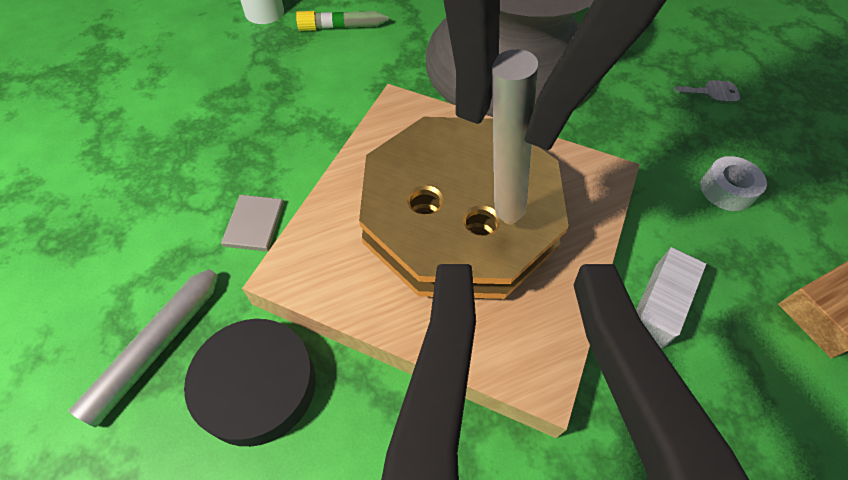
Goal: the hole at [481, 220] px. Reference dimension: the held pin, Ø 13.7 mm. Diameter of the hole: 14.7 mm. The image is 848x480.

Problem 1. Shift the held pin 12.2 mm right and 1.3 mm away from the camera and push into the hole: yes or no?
No. That move goes the wrong way. Tilt the held pin's upper end 8 deg right and 4 deg away from the camera, pivoting on its tip. Move the held pin 12.2 mm left and 1.3 mm away from the camera. Then slide it straight in.

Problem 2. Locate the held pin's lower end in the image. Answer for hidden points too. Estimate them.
(510, 218)

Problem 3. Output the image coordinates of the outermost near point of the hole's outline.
(478, 233)

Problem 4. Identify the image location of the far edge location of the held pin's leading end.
(511, 213)

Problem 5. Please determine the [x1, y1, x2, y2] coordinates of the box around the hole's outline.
[466, 207, 497, 233]

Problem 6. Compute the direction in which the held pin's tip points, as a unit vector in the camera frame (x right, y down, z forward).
[0.13, 0.50, 0.86]

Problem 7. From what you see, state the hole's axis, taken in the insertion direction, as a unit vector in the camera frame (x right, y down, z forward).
[-0.02, 0.52, 0.85]

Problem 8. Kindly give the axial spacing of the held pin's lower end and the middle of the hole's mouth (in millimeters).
8.2 mm

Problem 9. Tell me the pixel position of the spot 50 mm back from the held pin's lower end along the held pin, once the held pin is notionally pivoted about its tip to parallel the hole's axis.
(533, 138)

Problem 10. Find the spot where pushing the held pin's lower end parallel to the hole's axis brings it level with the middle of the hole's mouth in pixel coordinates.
(507, 228)

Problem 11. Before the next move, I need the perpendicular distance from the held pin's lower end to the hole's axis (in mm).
12.3 mm
